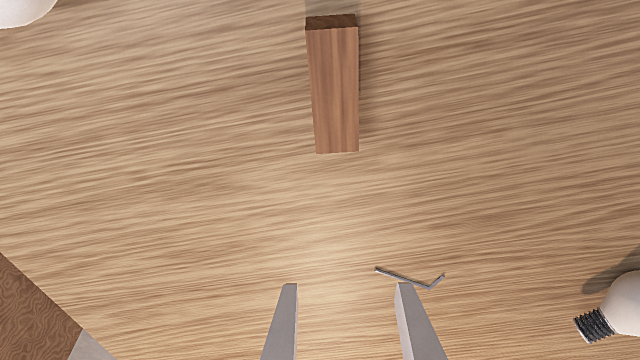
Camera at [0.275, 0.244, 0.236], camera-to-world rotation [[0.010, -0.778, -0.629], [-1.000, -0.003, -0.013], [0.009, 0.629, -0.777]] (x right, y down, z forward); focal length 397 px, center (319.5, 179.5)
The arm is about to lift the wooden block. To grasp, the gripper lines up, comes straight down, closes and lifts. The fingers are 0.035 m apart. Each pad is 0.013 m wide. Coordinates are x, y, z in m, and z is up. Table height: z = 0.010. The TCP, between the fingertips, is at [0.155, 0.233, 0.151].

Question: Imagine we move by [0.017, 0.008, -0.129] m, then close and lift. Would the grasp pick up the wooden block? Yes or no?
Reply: No

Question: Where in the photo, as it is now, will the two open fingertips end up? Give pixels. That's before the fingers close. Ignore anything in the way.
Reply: [291, 86] and [351, 86]

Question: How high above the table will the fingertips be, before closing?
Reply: 0.012 m

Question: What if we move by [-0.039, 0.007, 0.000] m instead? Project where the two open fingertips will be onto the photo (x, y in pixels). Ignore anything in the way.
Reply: [282, 347] and [365, 346]

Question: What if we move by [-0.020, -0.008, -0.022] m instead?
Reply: [319, 276] and [399, 275]

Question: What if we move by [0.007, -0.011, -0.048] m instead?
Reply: [326, 190] and [405, 189]

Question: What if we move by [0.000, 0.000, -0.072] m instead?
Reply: [302, 169] and [373, 168]
